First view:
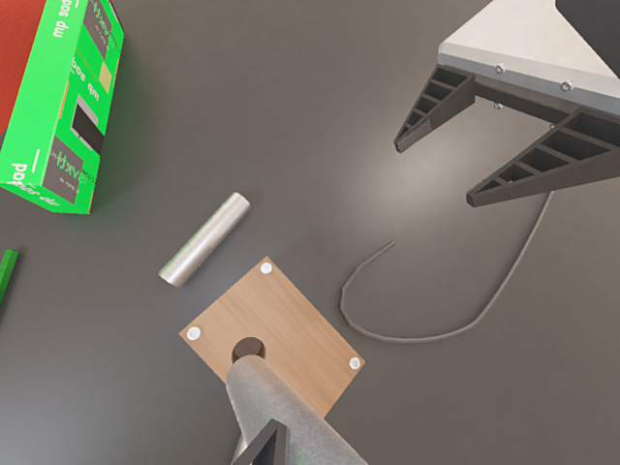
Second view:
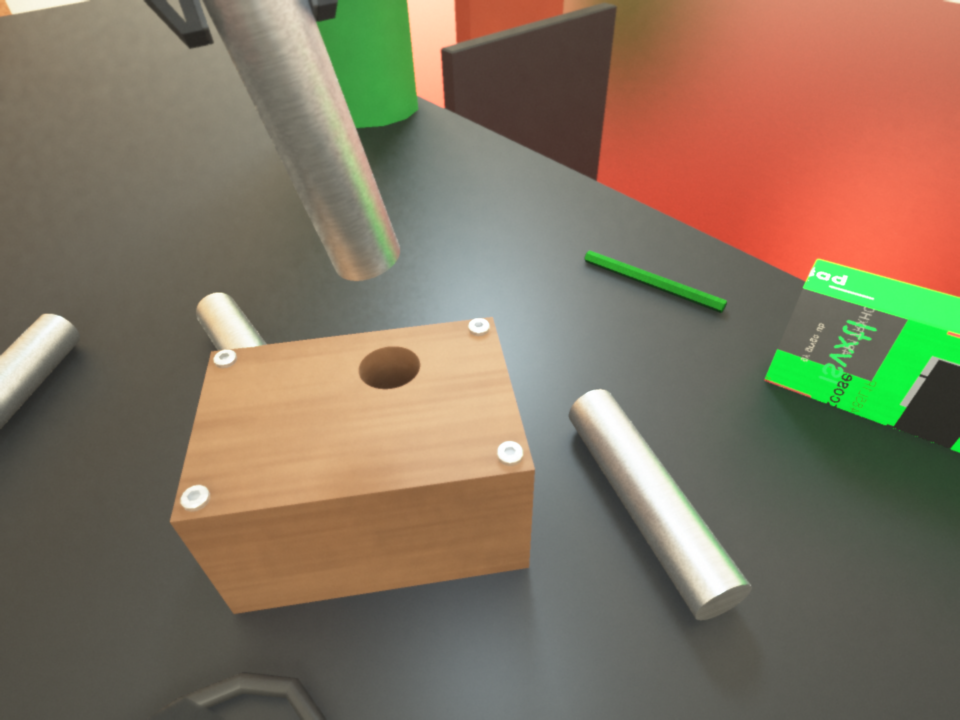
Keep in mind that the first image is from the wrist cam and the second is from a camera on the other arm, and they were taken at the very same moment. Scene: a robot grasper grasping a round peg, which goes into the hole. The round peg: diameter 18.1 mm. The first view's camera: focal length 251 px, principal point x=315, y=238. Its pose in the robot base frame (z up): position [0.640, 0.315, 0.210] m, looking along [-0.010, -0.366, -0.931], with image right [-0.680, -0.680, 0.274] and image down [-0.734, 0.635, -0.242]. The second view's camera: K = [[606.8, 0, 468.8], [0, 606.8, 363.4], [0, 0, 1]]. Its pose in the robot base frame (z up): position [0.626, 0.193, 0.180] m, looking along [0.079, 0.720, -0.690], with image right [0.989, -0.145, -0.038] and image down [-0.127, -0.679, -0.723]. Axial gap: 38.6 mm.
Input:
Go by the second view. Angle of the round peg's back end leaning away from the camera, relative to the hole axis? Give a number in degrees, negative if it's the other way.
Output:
-4

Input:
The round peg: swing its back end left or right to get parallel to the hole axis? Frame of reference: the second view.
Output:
Right

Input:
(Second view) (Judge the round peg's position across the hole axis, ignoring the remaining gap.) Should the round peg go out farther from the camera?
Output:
No

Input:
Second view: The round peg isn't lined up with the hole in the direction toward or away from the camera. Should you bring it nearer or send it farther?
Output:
Nearer
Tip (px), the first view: x=248, y=378
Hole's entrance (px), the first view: x=249, y=354
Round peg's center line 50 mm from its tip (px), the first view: x=291, y=446
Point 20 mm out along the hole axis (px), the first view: x=250, y=362
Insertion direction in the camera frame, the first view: [-0.27, 0.24, 0.93]
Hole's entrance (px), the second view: x=389, y=367
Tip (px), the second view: x=367, y=257
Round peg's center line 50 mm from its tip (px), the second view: x=286, y=71
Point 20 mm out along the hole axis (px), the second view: x=380, y=316
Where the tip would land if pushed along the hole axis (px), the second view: x=386, y=362
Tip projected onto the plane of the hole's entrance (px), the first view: x=246, y=359

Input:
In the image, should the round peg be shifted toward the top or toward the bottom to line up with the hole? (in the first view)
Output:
Toward the top

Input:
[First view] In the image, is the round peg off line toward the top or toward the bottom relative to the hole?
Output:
Toward the bottom

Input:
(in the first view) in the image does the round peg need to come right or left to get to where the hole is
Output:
right

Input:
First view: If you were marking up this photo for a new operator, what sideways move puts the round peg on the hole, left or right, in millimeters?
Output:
Right, 1 mm
